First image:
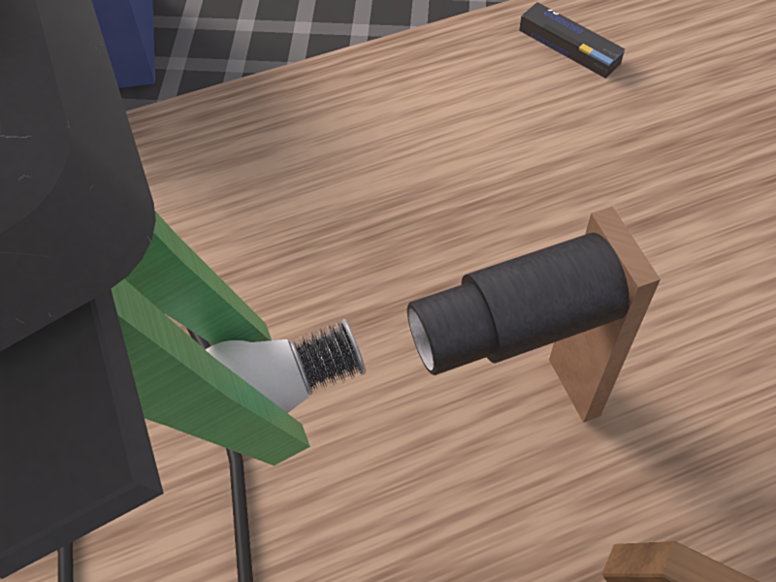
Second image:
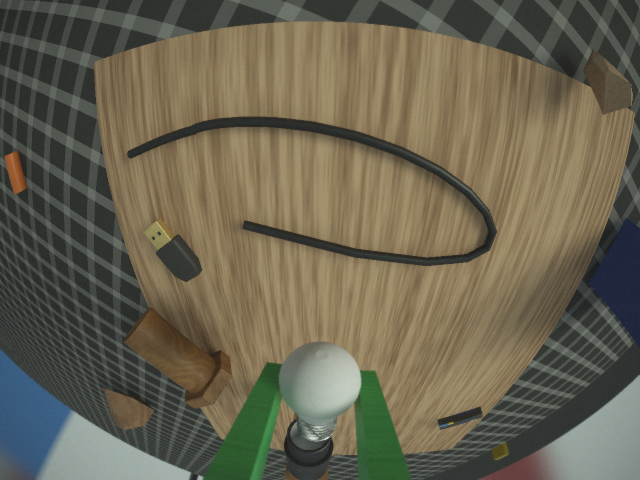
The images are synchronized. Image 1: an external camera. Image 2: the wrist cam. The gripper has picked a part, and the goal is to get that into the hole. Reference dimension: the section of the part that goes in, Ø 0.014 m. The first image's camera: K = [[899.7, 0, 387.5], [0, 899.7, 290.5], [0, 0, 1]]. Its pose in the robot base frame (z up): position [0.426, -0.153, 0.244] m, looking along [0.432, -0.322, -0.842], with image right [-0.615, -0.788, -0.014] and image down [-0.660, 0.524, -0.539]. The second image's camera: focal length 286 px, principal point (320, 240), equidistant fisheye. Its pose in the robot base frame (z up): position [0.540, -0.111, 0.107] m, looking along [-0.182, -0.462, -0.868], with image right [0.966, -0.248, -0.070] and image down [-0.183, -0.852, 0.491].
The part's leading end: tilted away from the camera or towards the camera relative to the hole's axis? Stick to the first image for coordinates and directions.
Towards

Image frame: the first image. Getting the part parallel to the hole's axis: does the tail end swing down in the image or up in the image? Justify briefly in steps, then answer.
Leading end at (355, 346)
20 mm back along its center line: (273, 377)
If it were straight, that would be at (271, 374)
The difference has a component of 3.4 px down in the image
At about 4.46 px/mm, that's 3.4 / 4.46 = 0.8 mm
Its tail end leans asin(0.8 / 20) = 2° that way, so its leading end points up in the image
So: Up
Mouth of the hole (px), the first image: (420, 339)
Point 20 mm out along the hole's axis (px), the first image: (339, 367)
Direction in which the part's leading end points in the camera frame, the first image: [0.93, -0.35, 0.12]
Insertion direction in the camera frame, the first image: [0.93, -0.31, 0.18]
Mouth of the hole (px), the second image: (309, 433)
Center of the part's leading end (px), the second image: (316, 425)
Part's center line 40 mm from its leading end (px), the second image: (321, 356)
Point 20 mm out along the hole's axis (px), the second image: (309, 413)
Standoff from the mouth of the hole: 14.9 mm
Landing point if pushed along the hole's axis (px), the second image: (314, 439)
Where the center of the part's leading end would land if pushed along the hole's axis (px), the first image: (416, 325)
